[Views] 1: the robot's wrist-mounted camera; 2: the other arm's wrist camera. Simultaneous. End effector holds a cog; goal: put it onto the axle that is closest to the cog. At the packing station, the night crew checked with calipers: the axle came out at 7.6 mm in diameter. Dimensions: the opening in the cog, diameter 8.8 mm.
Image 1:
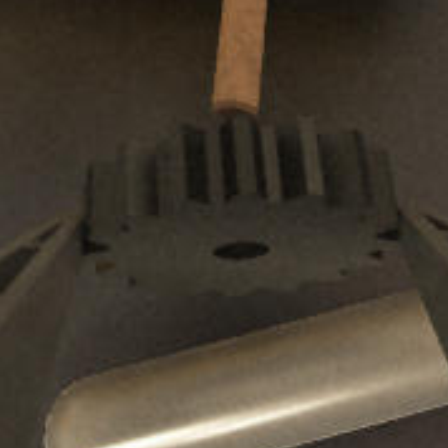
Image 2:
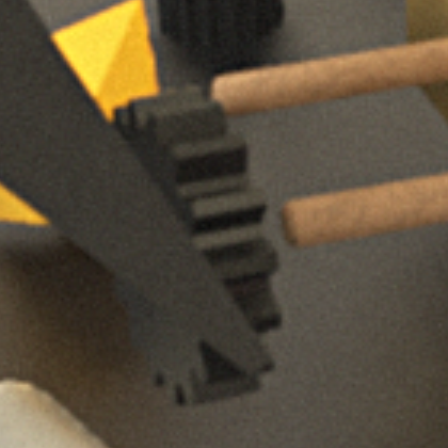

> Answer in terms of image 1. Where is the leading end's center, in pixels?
[235, 180]

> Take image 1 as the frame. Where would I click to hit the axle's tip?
[234, 114]

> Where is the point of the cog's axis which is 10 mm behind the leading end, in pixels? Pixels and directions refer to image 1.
[240, 242]

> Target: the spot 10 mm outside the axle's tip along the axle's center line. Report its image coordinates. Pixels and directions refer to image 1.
[228, 172]

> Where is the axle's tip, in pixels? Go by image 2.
[285, 226]

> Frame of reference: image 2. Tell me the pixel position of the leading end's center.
[218, 241]

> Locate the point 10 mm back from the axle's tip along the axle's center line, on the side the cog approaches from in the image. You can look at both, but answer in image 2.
[224, 237]

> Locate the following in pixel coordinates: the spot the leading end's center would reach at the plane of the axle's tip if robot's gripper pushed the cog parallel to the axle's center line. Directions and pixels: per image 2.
[286, 229]

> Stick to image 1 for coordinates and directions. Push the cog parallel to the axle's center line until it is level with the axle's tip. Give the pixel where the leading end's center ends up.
[240, 114]

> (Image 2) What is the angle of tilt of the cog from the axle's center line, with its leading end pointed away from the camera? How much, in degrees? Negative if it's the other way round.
+11

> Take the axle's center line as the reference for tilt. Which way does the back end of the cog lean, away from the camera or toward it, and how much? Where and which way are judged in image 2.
Toward the camera, 11 degrees.

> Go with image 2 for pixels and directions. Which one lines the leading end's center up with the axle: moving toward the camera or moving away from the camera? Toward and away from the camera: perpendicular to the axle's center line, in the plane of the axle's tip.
away

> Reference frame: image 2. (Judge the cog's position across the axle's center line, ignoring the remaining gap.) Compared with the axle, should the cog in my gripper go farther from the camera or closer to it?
It should go farther from the camera.

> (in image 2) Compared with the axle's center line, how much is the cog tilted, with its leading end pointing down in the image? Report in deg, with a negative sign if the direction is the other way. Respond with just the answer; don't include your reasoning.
-1
